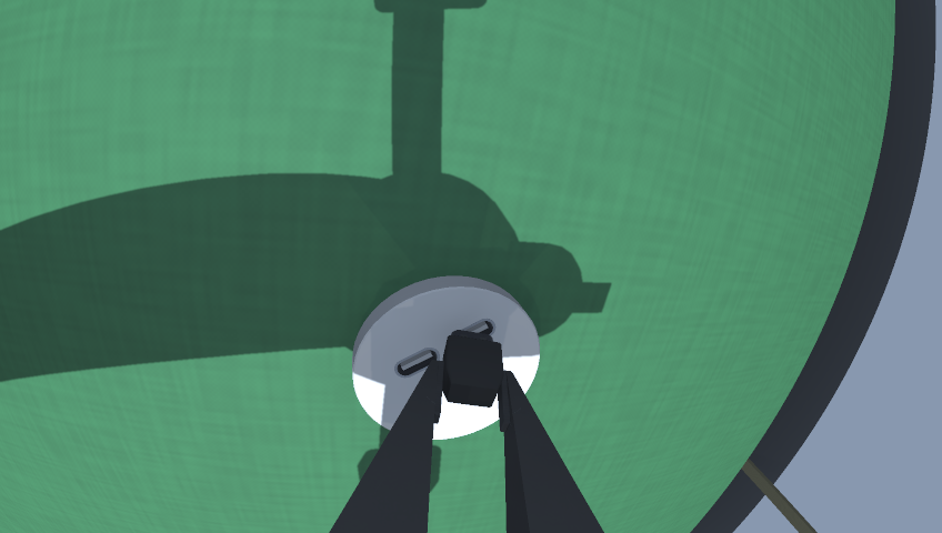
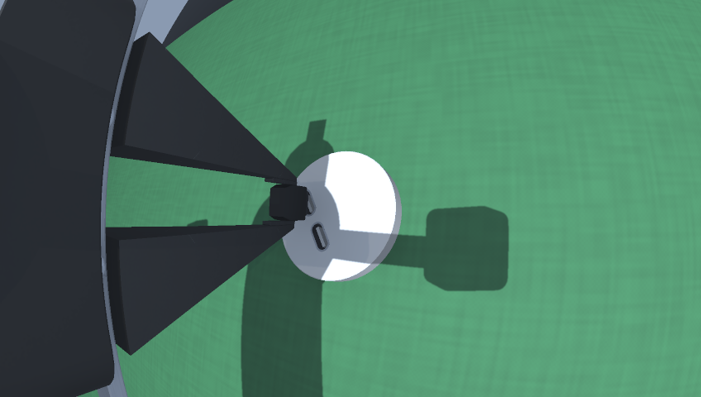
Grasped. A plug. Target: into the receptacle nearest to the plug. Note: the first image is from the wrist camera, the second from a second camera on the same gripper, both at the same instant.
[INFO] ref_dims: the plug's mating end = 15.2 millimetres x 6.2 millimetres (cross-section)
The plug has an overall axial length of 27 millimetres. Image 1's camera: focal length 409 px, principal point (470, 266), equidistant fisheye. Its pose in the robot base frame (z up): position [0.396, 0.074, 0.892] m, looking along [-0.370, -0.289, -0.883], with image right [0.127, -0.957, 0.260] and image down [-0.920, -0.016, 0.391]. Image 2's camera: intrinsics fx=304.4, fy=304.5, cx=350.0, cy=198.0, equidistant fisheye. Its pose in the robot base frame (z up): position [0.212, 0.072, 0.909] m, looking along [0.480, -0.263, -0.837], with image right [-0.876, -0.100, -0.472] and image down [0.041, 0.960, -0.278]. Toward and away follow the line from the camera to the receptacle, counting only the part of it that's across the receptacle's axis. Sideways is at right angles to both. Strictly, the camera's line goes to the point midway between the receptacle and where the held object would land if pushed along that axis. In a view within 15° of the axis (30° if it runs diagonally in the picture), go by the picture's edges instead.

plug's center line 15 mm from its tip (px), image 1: (471, 367)
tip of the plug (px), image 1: (471, 338)
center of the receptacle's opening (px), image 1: (473, 334)
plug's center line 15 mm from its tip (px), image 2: (289, 202)
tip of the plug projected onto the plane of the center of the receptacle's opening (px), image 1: (469, 333)
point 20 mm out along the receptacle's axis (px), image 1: (489, 367)
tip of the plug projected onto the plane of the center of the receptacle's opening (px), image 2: (306, 204)
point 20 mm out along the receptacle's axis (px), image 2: (285, 192)
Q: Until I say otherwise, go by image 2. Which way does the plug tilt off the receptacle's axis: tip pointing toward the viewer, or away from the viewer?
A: away
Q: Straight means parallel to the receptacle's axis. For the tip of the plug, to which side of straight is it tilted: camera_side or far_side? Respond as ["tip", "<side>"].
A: ["tip", "far_side"]
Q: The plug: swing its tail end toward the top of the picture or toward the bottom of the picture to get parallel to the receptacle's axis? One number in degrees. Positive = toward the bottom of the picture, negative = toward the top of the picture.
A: -10
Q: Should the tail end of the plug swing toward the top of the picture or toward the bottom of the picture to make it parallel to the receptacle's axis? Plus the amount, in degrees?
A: 10° up
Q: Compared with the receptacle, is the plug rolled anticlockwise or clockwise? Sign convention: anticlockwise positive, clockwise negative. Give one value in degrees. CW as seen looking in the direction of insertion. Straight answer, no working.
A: -34
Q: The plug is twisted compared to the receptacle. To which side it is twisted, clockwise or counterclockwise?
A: Clockwise
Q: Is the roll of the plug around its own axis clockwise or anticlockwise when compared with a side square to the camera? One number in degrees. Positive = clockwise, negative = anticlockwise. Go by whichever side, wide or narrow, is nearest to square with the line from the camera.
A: 0
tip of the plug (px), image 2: (303, 203)
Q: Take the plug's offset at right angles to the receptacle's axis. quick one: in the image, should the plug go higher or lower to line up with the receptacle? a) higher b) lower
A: a
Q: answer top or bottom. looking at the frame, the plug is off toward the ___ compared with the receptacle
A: bottom
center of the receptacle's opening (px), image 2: (307, 202)
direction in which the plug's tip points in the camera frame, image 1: [0.00, -0.50, 0.86]
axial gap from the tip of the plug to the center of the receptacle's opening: 3 mm
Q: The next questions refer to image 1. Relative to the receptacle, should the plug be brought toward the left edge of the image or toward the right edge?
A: It should be brought toward the right edge.
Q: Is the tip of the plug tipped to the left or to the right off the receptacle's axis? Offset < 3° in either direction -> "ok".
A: right
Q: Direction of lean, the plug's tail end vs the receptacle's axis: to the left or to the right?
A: left
